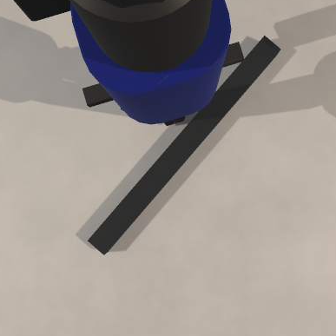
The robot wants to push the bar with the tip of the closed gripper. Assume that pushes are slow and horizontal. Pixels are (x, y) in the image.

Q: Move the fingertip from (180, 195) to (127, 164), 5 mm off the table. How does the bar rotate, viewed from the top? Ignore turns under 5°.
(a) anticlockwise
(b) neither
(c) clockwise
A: c
